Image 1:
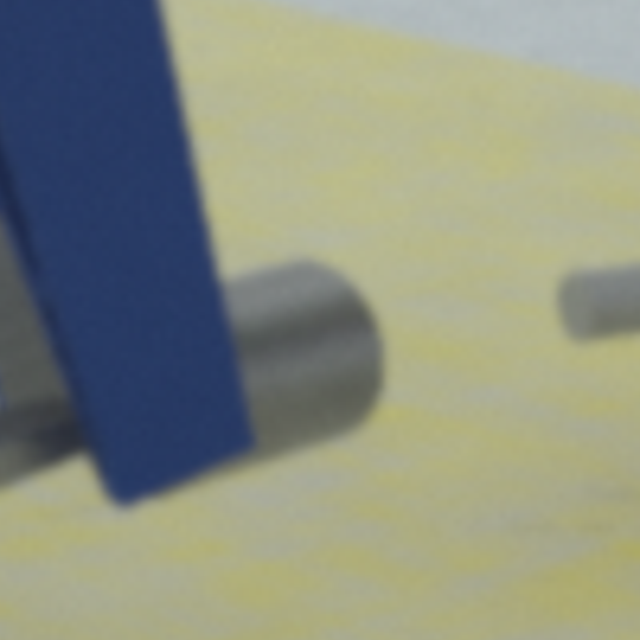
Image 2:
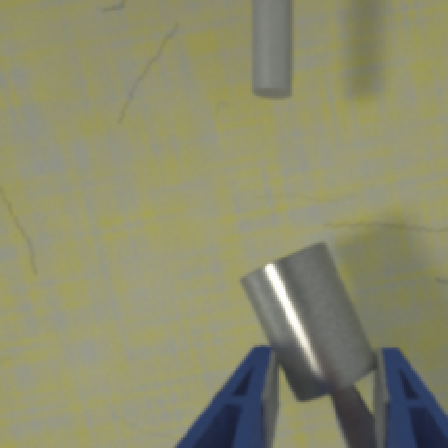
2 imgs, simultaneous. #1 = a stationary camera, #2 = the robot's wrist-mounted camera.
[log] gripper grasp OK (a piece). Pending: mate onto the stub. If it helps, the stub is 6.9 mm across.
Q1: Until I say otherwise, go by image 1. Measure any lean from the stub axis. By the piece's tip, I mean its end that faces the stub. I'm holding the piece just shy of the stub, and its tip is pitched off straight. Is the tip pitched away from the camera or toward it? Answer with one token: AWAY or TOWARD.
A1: AWAY
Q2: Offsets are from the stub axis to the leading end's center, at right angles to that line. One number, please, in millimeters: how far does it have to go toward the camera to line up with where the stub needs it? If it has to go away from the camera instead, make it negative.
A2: -2 mm
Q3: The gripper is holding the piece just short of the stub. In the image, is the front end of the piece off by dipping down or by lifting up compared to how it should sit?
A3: up
